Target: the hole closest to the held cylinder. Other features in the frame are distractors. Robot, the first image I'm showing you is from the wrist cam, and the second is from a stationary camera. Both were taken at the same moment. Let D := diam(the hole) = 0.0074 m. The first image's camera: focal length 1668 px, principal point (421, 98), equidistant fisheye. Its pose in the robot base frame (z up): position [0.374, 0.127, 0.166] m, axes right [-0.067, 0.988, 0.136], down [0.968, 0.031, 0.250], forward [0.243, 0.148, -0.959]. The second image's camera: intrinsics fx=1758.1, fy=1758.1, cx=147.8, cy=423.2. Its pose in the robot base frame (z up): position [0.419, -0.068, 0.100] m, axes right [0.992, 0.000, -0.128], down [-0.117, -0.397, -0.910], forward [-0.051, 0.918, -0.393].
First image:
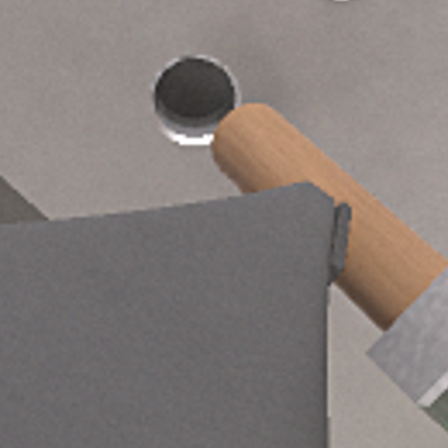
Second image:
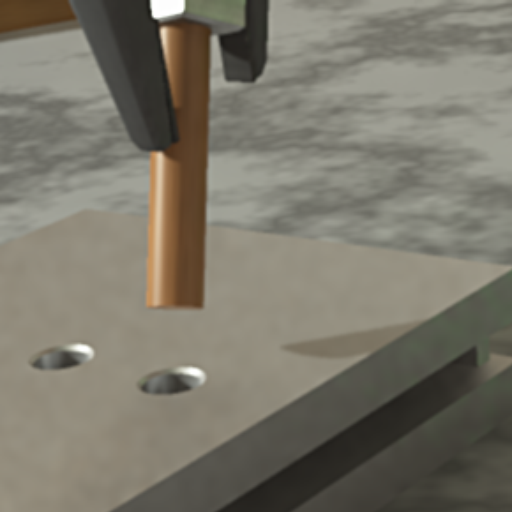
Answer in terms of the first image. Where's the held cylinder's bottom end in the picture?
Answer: (248, 140)
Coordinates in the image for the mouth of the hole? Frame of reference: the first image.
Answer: (194, 99)
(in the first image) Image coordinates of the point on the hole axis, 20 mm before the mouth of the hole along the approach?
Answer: (195, 163)
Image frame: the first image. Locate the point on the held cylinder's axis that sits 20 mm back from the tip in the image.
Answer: (359, 244)
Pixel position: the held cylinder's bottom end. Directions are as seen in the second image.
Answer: (175, 307)
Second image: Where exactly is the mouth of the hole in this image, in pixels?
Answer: (171, 381)
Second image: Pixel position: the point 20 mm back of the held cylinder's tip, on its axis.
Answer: (179, 143)
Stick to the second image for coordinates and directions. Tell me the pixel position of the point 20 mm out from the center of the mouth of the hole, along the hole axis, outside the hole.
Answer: (150, 222)
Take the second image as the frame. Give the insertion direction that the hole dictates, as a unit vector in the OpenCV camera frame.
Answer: [0.13, 0.91, 0.39]
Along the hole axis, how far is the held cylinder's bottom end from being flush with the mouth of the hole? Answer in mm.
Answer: 7.6 mm
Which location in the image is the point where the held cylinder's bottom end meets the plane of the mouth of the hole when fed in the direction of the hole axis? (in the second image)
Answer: (182, 365)
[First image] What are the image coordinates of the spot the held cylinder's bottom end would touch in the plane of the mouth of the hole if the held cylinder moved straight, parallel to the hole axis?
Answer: (245, 117)
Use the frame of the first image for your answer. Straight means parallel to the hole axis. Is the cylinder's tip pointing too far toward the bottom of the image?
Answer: No
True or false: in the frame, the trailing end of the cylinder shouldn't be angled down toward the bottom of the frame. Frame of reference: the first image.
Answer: True
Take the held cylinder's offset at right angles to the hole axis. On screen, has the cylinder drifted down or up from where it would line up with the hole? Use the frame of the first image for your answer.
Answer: Down
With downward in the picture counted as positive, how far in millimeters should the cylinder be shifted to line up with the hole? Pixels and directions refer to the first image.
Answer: -1.8 mm
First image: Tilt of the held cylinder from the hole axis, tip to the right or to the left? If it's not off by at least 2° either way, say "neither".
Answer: Left
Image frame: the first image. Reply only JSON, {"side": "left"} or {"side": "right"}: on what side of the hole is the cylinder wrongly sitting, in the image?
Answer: {"side": "right"}
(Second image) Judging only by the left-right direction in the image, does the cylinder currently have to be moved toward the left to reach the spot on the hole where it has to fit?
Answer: Yes
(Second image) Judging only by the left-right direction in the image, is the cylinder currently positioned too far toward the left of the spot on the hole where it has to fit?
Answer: No
